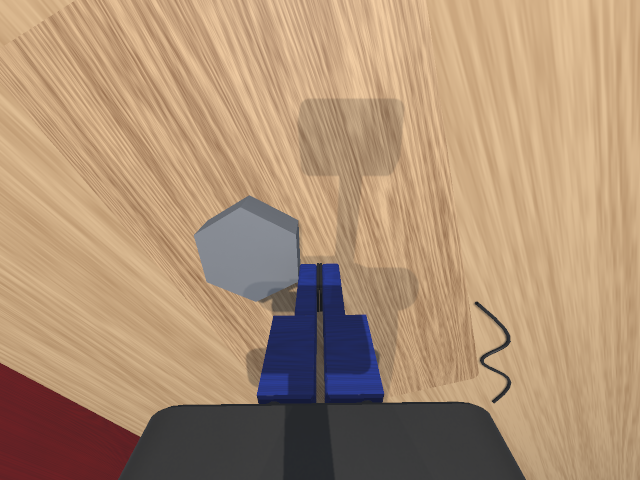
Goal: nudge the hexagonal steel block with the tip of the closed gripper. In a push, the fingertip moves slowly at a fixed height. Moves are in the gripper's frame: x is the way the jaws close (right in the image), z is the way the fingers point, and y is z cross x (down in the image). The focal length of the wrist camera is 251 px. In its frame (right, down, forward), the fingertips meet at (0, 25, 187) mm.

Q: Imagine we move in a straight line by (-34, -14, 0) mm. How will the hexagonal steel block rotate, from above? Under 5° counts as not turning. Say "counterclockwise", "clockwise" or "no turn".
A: no turn
